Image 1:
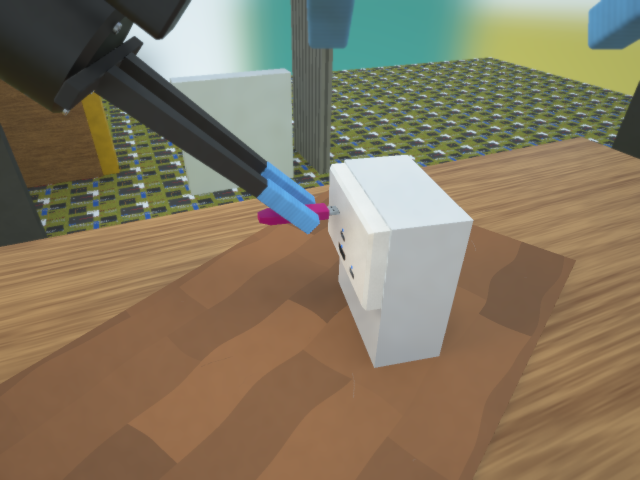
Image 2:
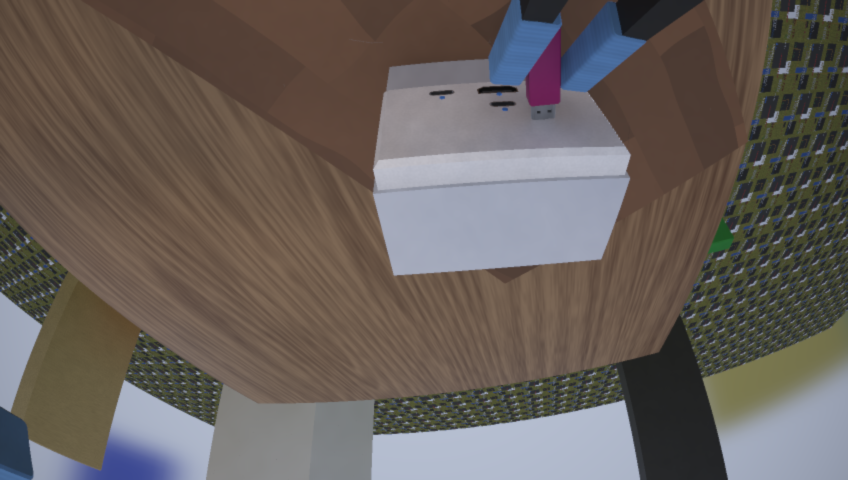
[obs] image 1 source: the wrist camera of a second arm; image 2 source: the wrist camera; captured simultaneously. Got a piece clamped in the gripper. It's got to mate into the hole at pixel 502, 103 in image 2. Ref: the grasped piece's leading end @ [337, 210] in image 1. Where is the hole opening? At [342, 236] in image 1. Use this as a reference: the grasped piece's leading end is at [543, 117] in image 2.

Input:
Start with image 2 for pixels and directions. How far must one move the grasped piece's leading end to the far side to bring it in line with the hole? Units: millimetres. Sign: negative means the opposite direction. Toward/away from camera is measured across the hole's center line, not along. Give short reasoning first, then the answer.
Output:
Image 2: tip at [543, 117], hole at [502, 103]
Image 1: tip at [337, 210], hole at [342, 236]
Let g be the gap along the axis, d the offset away from image 2's camera, and s the offset to the right in image 2
s ≈ 14.3 mm
In image 2 it looks -3.8 mm out along the axis: 0.88 g + 0.48 d - 0.03 s = -3.8
In image 1 it looks -16.2 mm across the axis (down is positive): 0.66 d - 0.75 s = -16.2
Solving: g = 0.7 mm, d = -8.3 mm
So: 8.3

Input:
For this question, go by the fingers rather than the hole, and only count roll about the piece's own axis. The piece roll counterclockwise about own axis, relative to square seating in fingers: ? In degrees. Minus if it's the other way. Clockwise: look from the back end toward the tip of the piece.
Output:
-1

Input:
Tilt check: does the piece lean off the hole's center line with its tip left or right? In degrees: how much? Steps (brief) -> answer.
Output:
Tip at [543, 117]
20 mm back along its center line: [542, 65]
If it were straight, that would be at [547, 63]
The difference has a component of 5.4 px left
At about 3.24 px/mm, that's 5.4 / 3.24 = 1.7 mm
Its back end leans asin(1.7 / 20) = 5° that way, so its tip points right
So: right, 5 degrees

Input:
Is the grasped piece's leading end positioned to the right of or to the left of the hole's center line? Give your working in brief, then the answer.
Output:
Tip at [543, 117], hole at [502, 103]
Gap along the axis ≈ 0.6 mm
Pushed straight in, it lands at [543, 119]
Its miss has a component of 41.1 px right
Scale that way ≈ 2.87 px/mm
Offset = 41.1 / 2.87 = 14.3 mm
So: right

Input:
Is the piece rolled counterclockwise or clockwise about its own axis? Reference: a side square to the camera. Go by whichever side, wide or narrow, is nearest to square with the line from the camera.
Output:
counterclockwise
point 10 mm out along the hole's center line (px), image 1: [326, 238]
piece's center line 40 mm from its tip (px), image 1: [273, 216]
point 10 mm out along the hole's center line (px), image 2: [503, 78]
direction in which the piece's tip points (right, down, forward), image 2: [0.21, 0.58, 0.79]
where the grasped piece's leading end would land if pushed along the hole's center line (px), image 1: [338, 209]
